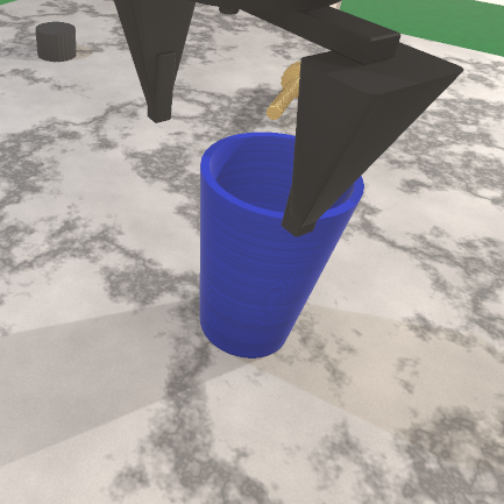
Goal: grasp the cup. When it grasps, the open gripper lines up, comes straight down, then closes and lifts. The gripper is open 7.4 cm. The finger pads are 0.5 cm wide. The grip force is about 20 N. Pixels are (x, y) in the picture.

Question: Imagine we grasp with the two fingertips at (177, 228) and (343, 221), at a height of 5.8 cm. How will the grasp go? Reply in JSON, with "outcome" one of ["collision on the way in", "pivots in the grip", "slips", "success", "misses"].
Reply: {"outcome": "success"}
